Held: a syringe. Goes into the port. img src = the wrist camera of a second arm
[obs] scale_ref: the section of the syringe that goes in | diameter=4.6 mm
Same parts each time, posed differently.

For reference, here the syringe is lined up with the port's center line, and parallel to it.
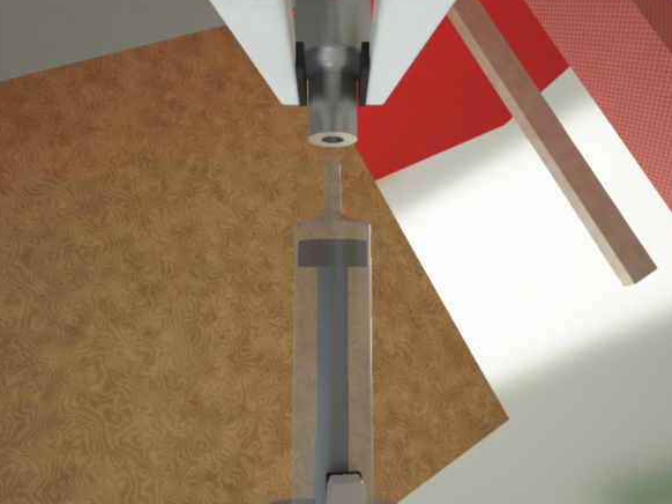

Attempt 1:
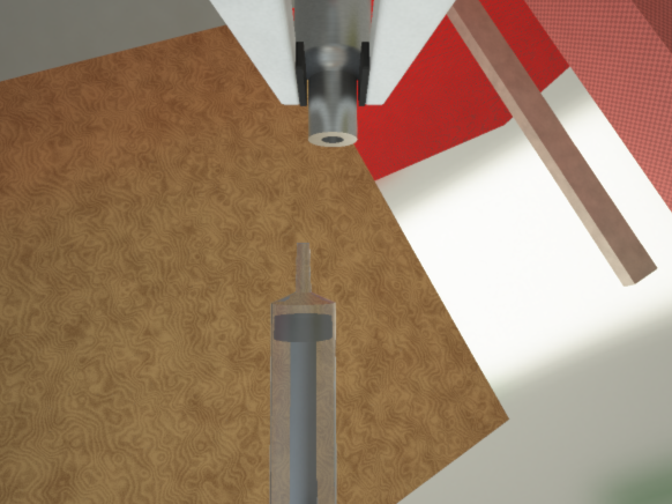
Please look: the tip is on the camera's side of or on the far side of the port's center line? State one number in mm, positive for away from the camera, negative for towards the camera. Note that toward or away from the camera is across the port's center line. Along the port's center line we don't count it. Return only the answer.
+22.3
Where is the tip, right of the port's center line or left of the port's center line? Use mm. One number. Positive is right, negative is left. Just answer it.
-7.7
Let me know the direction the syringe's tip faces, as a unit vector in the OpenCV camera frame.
[-0.01, -1.00, 0.09]
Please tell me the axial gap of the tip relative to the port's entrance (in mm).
23.9 mm

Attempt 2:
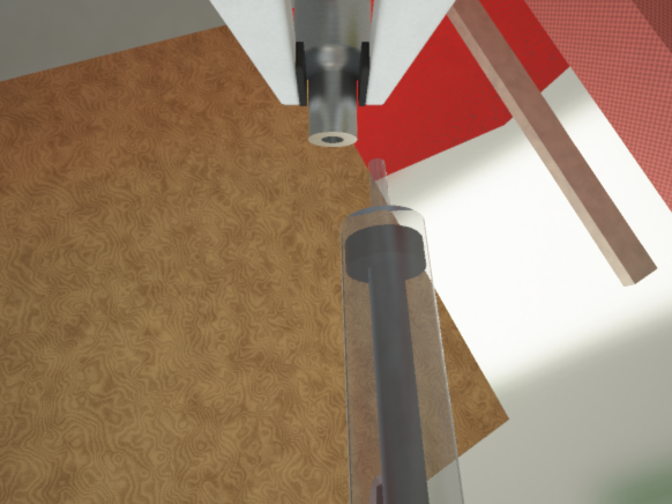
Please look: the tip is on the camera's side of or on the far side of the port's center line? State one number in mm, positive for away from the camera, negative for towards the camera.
-4.4
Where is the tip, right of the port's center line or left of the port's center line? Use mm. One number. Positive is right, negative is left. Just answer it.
+10.6
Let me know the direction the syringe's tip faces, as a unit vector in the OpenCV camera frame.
[-0.02, -0.88, 0.48]
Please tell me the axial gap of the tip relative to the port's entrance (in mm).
7.2 mm

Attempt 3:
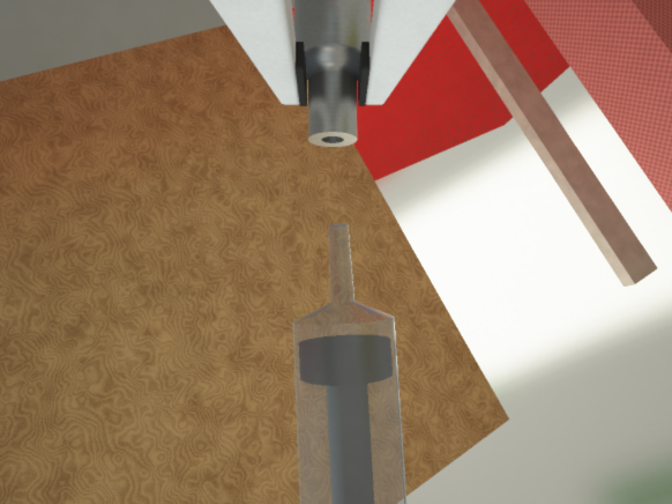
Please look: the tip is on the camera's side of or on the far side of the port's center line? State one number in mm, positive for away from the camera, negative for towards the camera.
-24.9
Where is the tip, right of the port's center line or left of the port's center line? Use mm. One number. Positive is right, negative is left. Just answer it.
+1.2
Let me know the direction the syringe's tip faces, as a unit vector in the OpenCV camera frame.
[-0.05, -0.99, 0.12]
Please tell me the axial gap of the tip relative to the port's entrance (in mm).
24.3 mm

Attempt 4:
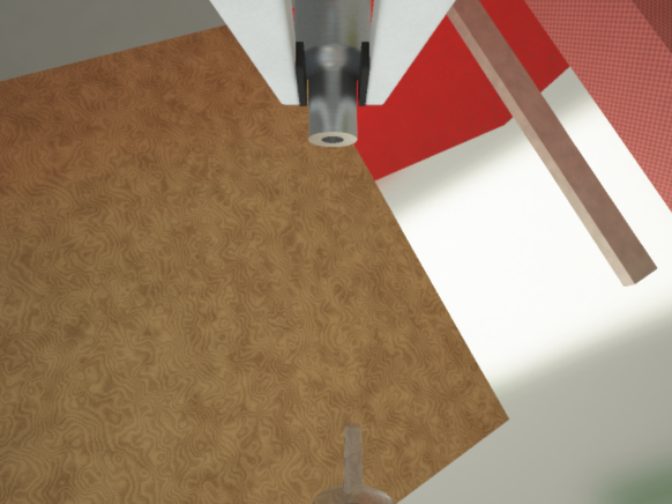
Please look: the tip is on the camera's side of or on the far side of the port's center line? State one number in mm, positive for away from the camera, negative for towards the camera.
+0.9
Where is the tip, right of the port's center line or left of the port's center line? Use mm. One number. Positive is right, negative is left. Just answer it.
+4.7
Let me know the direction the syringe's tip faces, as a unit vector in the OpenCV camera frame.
[0.00, -0.99, 0.11]
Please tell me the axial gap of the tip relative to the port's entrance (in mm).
68.0 mm
